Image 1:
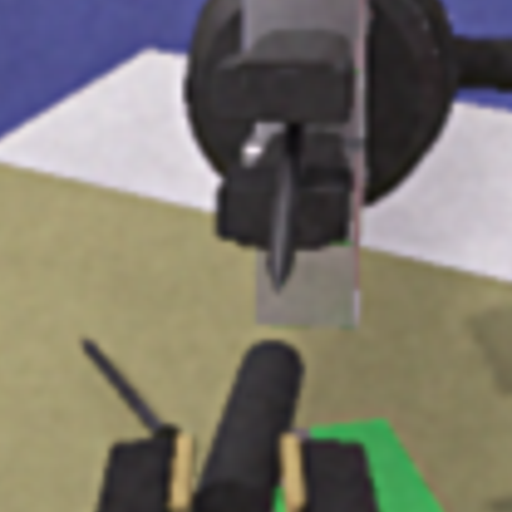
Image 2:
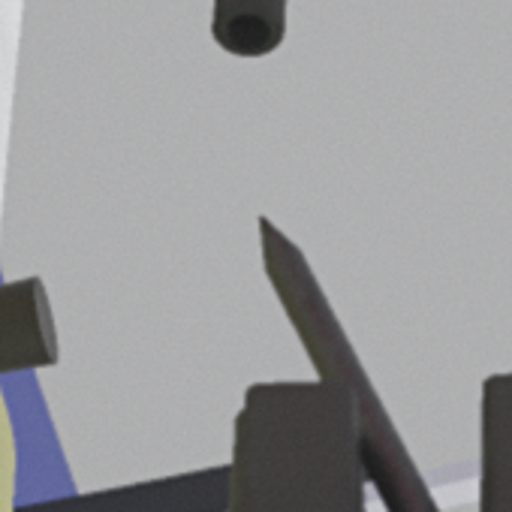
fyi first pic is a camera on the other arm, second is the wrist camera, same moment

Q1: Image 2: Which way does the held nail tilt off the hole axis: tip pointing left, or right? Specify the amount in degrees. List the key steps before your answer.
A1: Tip at [261, 217]
30 mm back along its center line: [384, 455]
If it were straight, that would be at [248, 477]
The difference has a component of 134.3 px right
At about 11.67 px/mm, that's 134.3 / 11.67 = 11.5 mm
Its rear end leans asin(11.5 / 30) = 23° that way, so its tip points left
Final answer: left, 23°
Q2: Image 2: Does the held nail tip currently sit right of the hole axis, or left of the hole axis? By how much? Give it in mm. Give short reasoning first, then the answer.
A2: Tip at [261, 217], hole at [248, 32]
Gap along the axis ≈ 25.6 mm
Pushed straight in, it lands at [270, 44]
Its miss has a component of 22.7 px right
Scale that way ≈ 9.13 px/mm
Offset = 22.7 / 9.13 = 2.5 mm
Final answer: right, 2.5 mm
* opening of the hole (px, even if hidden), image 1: [272, 368]
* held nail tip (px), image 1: [277, 292]
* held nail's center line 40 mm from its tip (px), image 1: [293, 140]
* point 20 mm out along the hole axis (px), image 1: [286, 319]
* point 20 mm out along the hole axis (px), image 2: [238, 163]
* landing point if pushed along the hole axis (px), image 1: [257, 351]
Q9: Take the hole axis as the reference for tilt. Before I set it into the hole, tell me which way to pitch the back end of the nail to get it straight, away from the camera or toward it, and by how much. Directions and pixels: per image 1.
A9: Away from the camera by 21°
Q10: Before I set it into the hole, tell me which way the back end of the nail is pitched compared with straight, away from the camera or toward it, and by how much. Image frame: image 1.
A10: Toward the camera by 21°
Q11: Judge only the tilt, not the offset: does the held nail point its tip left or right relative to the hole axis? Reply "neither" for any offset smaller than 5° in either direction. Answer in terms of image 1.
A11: right
